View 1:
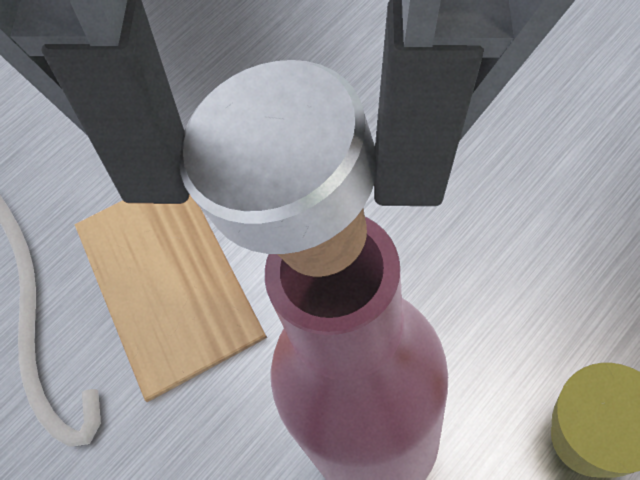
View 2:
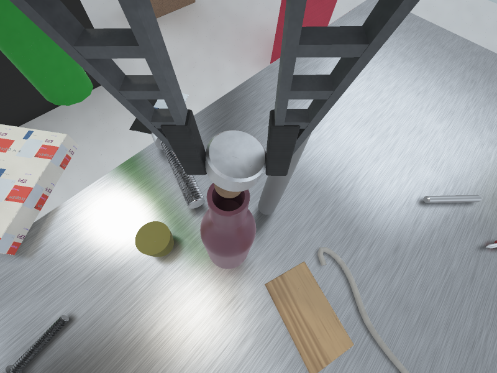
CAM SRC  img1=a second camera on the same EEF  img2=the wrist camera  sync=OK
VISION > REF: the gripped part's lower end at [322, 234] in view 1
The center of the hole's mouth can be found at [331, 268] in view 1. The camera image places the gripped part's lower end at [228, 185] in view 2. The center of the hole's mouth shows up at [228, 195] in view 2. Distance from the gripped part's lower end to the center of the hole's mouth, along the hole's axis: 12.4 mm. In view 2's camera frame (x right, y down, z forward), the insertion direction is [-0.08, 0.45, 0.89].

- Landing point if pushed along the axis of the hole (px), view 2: [228, 195]
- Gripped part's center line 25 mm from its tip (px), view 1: [271, 141]
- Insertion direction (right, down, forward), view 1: [0.12, 0.45, 0.89]
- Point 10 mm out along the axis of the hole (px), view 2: [228, 187]
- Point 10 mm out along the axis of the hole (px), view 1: [324, 241]
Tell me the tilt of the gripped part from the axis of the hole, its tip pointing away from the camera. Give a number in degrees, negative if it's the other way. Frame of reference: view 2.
+1
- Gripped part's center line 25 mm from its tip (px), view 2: [236, 156]
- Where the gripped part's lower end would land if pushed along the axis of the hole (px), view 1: [331, 268]
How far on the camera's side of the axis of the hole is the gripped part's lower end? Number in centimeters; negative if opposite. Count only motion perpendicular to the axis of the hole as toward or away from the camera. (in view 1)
0.0
